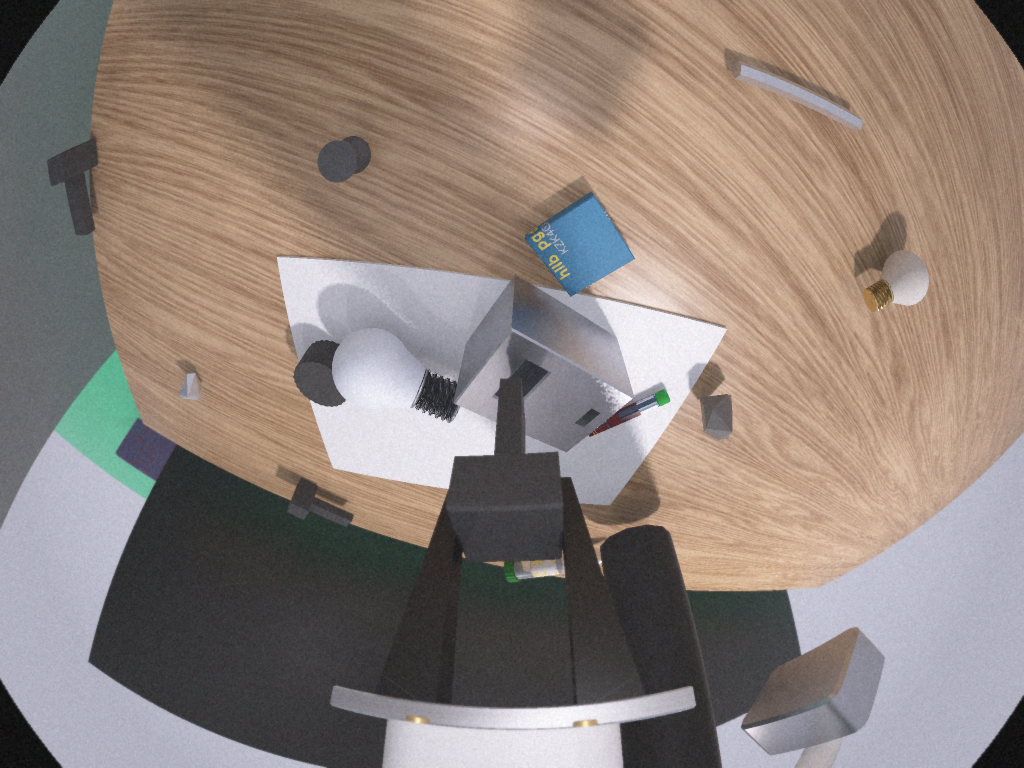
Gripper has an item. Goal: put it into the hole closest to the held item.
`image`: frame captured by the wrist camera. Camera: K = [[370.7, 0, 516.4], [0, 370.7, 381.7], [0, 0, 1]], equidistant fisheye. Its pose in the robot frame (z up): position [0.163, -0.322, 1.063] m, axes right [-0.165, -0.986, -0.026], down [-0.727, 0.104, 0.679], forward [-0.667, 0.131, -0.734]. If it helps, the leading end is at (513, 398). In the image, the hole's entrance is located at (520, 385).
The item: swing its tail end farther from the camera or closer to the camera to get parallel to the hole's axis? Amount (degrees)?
7.8° farther

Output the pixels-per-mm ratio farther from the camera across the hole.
1.6

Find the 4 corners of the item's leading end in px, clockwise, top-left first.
(502, 379), (519, 378), (523, 417), (507, 417)

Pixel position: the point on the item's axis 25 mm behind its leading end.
(512, 437)

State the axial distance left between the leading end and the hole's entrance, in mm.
10

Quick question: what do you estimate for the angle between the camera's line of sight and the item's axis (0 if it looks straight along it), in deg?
37.6

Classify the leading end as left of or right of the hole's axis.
Left

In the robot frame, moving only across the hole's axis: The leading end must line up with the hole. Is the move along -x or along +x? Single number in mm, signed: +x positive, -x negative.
-1

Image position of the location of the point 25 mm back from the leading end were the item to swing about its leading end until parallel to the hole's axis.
(511, 443)

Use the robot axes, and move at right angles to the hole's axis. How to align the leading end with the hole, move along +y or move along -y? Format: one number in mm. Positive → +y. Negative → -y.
-3

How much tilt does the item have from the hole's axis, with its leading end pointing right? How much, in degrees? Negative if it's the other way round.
-0.7

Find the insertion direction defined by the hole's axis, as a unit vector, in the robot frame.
[0.00, 0.00, -1.00]

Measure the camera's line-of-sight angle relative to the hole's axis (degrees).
43.2

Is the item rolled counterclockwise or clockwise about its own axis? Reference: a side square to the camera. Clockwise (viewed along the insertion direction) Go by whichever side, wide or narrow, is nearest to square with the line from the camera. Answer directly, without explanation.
Counterclockwise

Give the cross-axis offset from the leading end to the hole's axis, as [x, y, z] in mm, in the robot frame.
[-1.5, -3.0, 0.0]

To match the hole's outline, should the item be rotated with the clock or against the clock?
with

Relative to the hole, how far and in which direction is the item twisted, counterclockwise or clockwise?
It's twisted 37.8° counterclockwise.

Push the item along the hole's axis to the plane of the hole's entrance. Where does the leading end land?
(513, 383)

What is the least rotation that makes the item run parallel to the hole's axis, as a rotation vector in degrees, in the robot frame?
[-2, -8, 0]

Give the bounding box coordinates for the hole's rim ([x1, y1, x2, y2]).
[494, 361, 548, 406]

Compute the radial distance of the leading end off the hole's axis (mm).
3
